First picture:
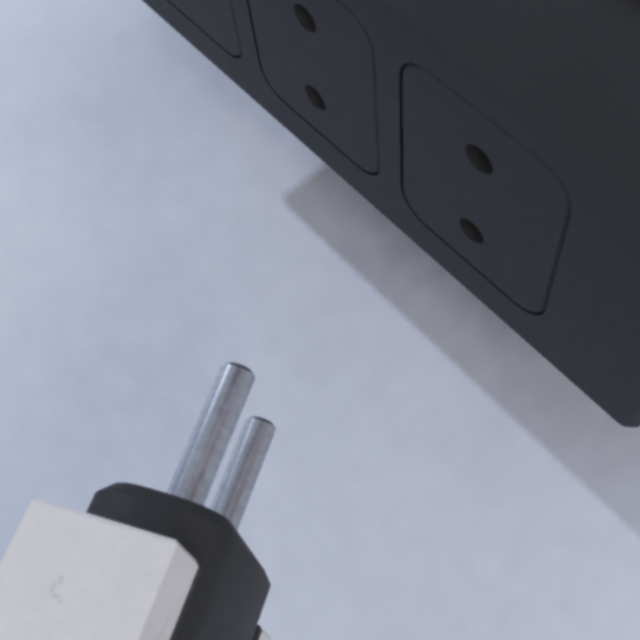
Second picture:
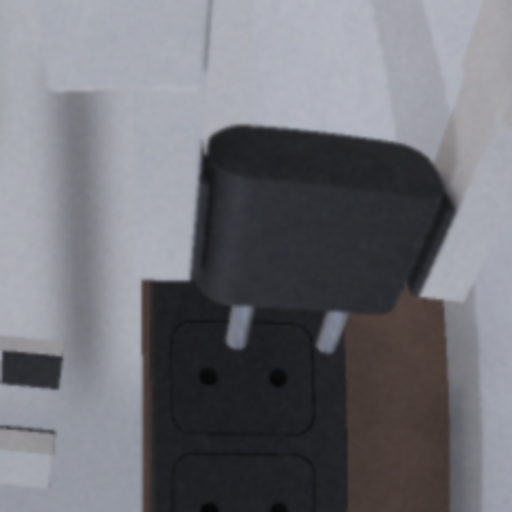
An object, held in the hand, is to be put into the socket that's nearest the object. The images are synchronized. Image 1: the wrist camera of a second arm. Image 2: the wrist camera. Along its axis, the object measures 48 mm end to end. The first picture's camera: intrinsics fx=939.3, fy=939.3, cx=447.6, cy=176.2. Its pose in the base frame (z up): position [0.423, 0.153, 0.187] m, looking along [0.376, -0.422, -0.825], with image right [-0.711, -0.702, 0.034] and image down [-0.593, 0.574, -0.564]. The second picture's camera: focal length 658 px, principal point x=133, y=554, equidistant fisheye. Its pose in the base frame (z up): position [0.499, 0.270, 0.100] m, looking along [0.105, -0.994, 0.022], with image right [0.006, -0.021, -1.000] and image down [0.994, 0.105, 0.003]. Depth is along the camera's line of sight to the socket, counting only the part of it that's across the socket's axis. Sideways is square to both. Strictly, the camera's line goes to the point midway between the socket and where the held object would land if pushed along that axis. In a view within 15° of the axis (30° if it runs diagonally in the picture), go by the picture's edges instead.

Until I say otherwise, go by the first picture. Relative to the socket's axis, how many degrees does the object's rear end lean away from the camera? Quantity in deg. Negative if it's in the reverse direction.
-11
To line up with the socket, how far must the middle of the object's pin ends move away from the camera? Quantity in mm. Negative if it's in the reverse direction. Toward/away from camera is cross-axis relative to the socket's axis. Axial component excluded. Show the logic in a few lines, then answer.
The first picture: tip at x=251, y=396, socket at x=475, y=197
The second picture: tip at x=281, y=344, socket at x=243, y=377
Let g be the gap along the axis, d the offset away from the first picture's camera, and s the offset downward in the first picture
s ≈ 1.0 mm
In the first picture it looks 38.2 mm out along the axis: 0.9 g + 0.43 d = 38.2
In the second picture it looks 1.3 mm across the axis (right is positive): 0.94 d - 0.34 s = 1.3
Solving: g = 41.6 mm, d = 1.7 mm
Answer: -1.7
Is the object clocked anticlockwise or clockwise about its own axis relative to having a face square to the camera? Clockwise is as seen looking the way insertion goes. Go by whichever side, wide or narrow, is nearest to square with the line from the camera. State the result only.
anticlockwise
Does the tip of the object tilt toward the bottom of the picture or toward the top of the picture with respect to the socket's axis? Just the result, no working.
up
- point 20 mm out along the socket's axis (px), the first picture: x=373, y=283
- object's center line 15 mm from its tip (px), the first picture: x=204, y=513
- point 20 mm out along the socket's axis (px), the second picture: x=255, y=363
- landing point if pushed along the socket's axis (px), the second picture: x=250, y=376
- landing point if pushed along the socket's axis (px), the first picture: x=475, y=206
